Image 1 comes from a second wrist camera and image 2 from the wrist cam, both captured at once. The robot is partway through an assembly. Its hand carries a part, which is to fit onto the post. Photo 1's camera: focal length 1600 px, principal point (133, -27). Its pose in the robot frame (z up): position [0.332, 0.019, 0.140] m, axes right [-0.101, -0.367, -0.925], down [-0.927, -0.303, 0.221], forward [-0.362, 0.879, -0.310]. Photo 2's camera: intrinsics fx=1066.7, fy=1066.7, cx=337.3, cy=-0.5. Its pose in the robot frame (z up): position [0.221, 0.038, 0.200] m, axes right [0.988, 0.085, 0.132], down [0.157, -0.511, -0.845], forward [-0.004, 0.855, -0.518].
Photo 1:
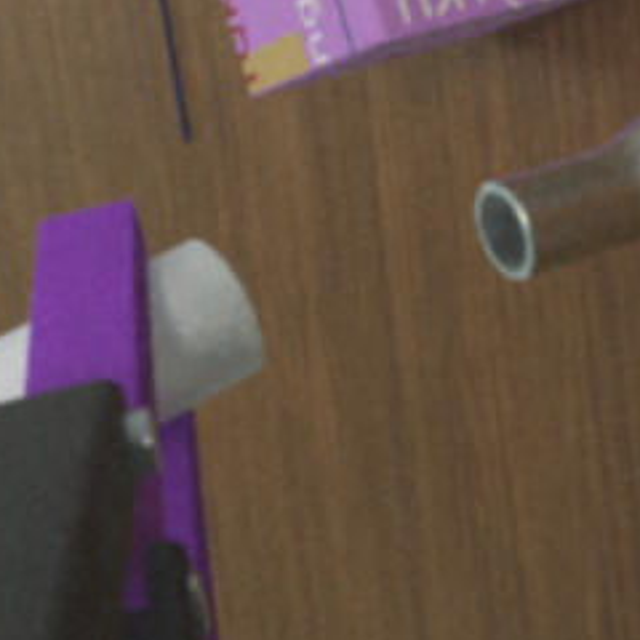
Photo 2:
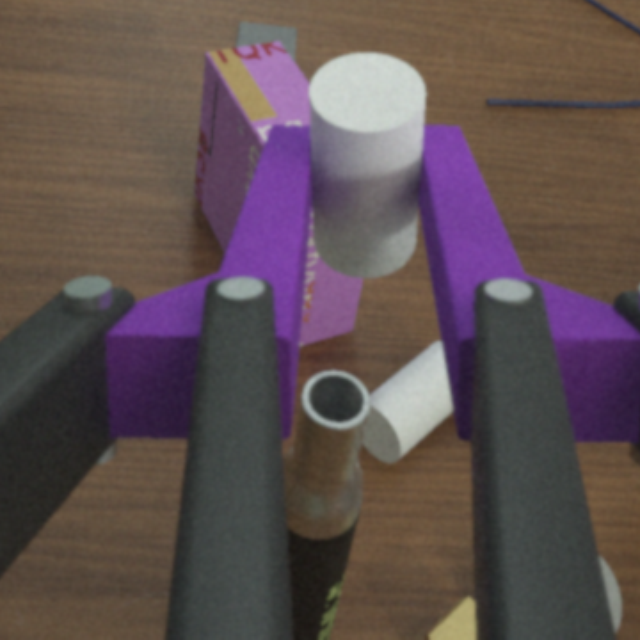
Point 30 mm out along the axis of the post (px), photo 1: (273, 304)

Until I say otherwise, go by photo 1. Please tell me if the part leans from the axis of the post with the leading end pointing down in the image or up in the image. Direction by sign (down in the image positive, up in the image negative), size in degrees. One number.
-10
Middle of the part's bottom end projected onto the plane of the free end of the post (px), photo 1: (486, 222)
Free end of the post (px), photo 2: (336, 398)
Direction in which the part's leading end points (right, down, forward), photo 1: [0.85, -0.37, 0.36]

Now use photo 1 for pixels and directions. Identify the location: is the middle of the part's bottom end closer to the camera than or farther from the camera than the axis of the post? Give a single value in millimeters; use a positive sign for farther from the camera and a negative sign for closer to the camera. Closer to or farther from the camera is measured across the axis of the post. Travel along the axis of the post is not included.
3

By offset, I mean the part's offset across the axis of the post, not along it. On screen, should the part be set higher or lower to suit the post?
lower

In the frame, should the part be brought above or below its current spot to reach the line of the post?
Below
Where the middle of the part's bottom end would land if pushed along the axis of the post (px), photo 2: (335, 382)
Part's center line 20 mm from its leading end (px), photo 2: (366, 147)
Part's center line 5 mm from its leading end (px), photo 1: (187, 324)
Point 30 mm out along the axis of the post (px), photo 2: (361, 273)
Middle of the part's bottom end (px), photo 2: (364, 237)
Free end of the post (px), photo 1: (502, 231)

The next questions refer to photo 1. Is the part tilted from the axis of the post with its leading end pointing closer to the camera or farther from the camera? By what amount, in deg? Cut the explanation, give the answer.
1 degree farther
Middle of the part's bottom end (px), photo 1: (225, 304)
